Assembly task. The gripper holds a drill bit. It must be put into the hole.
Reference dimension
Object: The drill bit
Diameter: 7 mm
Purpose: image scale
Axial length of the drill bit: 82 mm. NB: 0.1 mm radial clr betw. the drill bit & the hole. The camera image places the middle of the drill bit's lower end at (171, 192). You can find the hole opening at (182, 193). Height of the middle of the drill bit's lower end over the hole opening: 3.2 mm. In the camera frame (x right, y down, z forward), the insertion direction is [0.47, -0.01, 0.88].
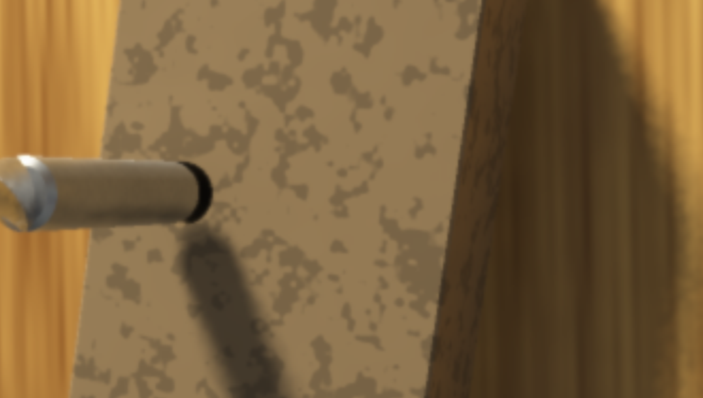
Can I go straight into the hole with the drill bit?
Yes. It's lined up and straight, so guide it straight in.

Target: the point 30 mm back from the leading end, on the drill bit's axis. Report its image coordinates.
(52, 193)

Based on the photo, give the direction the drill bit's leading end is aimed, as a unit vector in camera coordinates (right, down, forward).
[0.47, -0.01, 0.88]

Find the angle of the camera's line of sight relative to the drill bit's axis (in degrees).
22°

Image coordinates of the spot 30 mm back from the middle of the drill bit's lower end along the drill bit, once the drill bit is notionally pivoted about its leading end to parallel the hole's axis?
(52, 193)

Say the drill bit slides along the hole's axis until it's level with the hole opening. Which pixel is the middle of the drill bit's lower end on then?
(182, 192)
